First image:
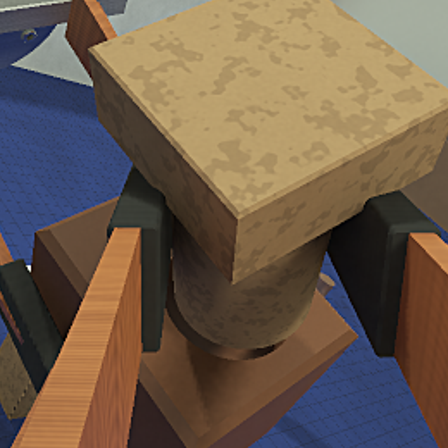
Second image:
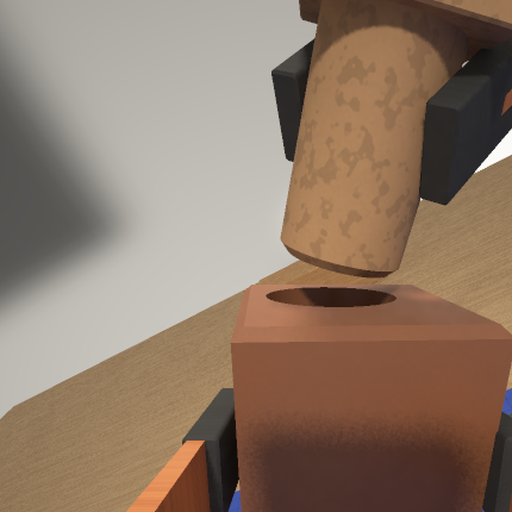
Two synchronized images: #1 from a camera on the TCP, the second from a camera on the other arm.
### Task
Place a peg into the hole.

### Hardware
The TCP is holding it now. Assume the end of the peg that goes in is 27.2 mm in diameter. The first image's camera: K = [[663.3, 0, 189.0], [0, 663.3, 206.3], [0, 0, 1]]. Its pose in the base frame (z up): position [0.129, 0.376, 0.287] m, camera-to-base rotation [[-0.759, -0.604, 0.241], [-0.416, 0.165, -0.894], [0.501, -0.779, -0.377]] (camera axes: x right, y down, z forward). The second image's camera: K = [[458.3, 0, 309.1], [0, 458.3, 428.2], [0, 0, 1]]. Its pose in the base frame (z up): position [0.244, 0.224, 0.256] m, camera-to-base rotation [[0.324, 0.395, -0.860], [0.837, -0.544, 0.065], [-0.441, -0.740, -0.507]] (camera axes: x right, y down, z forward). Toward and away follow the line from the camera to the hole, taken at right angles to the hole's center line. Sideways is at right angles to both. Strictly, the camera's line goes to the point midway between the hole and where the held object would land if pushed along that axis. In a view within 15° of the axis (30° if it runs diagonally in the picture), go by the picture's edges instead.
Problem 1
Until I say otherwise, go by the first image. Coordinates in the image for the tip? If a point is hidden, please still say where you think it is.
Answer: (242, 291)
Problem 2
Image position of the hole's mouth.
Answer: (229, 295)
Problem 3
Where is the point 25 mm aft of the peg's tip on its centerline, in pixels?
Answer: (251, 214)
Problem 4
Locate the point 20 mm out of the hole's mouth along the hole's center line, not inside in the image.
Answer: (260, 241)
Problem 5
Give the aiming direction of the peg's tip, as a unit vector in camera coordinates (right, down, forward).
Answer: [0.00, 0.62, 0.78]
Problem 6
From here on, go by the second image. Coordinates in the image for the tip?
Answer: (338, 260)
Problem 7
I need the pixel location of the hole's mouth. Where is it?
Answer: (330, 295)
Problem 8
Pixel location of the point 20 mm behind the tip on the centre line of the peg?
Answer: (362, 160)
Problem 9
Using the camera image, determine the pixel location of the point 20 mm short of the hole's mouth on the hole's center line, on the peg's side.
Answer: (333, 196)
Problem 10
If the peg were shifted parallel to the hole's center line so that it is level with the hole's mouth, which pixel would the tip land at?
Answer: (336, 294)
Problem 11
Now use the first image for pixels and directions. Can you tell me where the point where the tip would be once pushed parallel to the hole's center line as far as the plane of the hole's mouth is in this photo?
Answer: (231, 309)
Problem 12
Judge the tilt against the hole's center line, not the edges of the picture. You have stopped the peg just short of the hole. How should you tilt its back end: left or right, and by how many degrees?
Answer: Right, 12°
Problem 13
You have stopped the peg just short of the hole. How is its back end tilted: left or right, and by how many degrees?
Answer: Left, 12°
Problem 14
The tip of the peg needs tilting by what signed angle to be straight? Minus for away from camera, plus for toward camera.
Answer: +7°
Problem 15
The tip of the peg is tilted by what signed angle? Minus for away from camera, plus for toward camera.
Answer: -7°
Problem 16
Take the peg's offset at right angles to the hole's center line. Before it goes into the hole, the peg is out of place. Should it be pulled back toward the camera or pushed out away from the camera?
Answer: Pushed out
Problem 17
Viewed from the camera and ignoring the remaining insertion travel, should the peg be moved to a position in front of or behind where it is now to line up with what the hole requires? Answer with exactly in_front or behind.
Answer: behind
